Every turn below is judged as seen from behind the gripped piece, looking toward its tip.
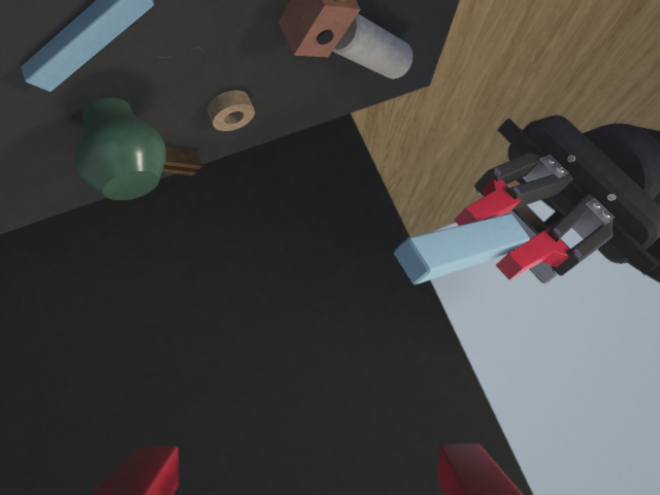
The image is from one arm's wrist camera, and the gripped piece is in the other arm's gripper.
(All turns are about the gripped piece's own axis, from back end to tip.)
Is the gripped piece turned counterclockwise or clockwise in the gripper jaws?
counterclockwise

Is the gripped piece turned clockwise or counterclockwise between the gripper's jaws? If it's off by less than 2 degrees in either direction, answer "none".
counterclockwise
